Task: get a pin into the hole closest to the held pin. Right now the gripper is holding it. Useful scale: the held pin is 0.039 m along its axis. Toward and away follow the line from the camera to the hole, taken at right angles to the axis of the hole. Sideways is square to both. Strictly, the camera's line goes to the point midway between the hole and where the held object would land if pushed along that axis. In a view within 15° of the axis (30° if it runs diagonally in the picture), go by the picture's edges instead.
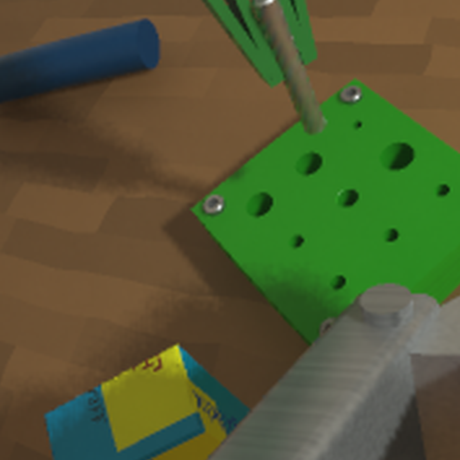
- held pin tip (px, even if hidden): (315, 127)
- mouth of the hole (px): (347, 197)
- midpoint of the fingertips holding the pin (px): (289, 67)
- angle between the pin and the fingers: 12°
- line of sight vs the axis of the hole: 39°
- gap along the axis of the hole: 27.1 mm
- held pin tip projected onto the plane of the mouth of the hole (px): (345, 196)
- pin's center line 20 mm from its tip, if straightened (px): (289, 65)

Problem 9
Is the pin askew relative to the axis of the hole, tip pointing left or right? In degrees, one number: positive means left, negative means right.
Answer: 0

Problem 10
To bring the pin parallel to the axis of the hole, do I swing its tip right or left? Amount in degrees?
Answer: 0°

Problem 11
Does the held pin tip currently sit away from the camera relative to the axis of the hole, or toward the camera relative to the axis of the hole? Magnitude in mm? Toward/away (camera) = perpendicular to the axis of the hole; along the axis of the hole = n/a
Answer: 0.7 mm away

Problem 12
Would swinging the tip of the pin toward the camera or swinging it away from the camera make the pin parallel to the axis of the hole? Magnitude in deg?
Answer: 1° toward
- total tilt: 1°
